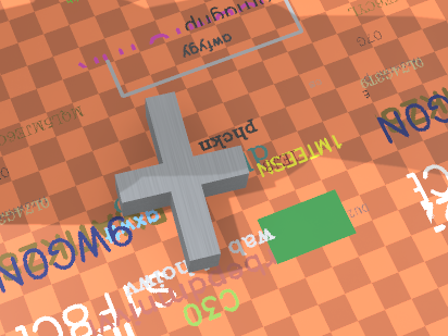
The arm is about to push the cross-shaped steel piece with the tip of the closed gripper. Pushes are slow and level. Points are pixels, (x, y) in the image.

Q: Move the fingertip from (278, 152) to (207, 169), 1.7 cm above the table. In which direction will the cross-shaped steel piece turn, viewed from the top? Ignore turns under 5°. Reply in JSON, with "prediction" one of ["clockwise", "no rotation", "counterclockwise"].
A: {"prediction": "no rotation"}
